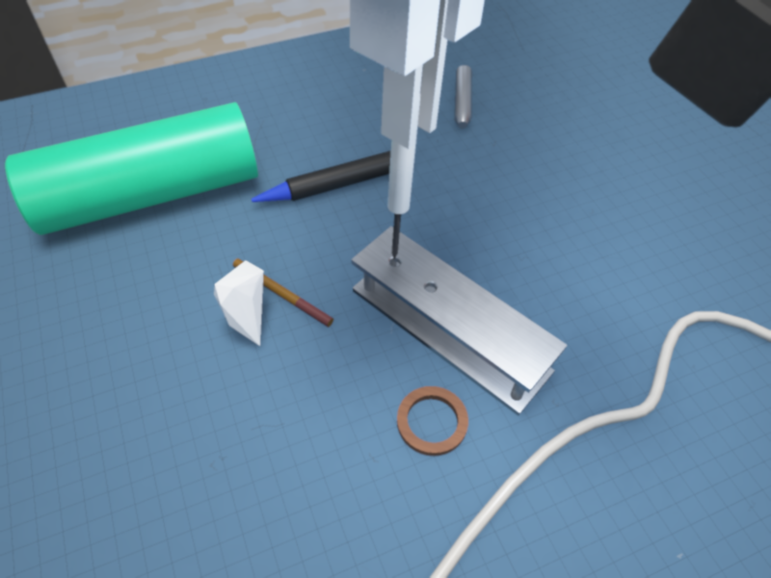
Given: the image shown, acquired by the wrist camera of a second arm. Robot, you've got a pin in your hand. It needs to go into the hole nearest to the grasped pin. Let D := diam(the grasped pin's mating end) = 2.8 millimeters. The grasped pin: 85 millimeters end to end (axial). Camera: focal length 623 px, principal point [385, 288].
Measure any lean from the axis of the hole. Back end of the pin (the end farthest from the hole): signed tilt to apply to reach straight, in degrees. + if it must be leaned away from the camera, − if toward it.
-2.0°
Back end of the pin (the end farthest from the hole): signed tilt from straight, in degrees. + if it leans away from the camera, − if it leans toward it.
2.0°
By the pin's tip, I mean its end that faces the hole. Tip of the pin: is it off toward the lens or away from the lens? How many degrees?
Toward the lens, 2.0°
